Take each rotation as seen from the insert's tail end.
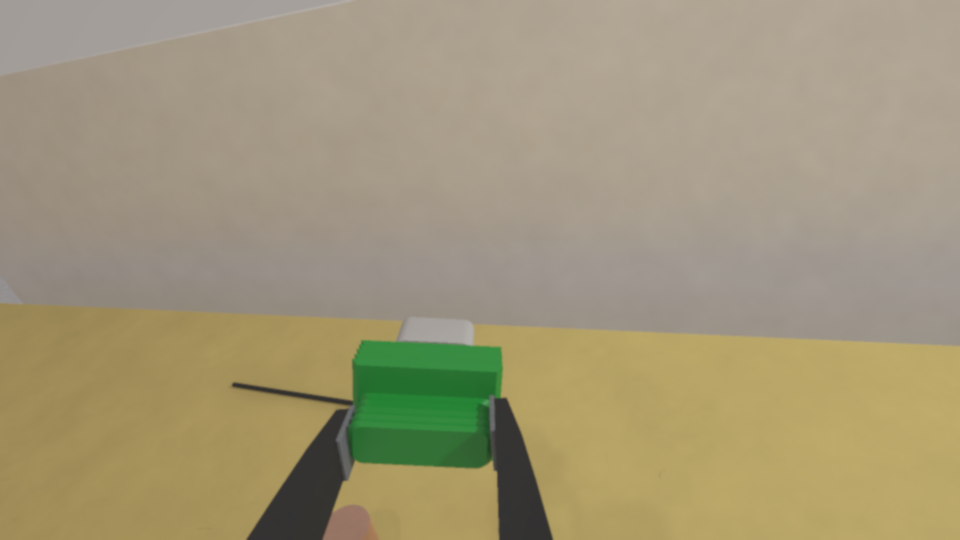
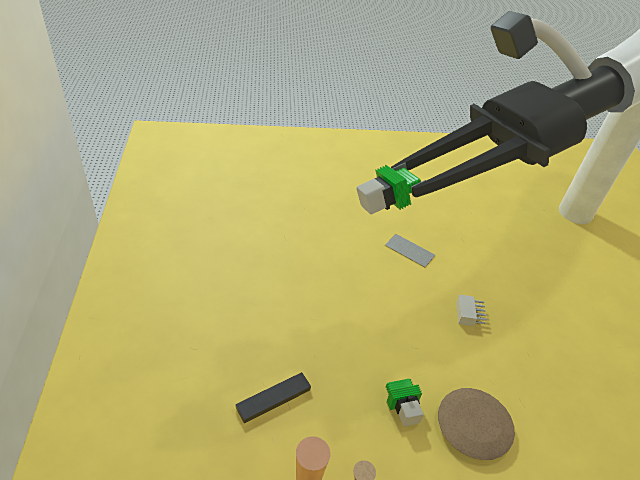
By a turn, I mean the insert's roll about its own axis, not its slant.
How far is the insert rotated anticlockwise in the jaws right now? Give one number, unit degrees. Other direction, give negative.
-8
